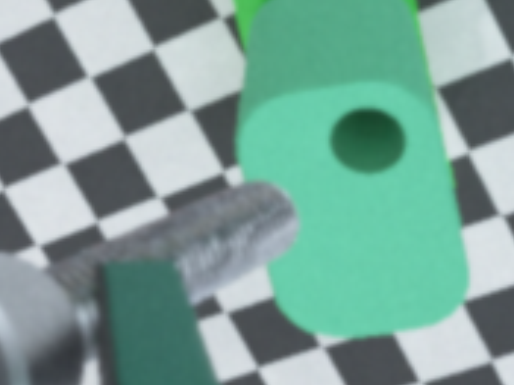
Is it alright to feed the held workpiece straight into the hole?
No. Tilt the held workpiece's tail end 22 degrees to the right and 17 degrees further from the camera, pivoting on its leading end. Shift the held workpiece 16.7 mm to the right and 6.1 mm further from the camera. Then guide it straight in.
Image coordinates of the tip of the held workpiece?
[263, 217]
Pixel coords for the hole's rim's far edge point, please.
[368, 174]
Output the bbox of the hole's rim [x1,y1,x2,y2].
[329, 107, 406, 174]
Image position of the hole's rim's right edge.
[406, 141]
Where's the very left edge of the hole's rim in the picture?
[329, 140]
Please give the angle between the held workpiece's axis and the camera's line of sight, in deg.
27
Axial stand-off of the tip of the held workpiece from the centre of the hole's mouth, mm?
38.7 mm
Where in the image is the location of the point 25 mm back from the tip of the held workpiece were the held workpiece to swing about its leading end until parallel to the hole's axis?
[257, 314]
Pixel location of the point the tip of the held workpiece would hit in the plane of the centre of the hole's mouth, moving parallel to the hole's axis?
[270, 109]
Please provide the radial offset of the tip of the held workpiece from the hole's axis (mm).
17.8
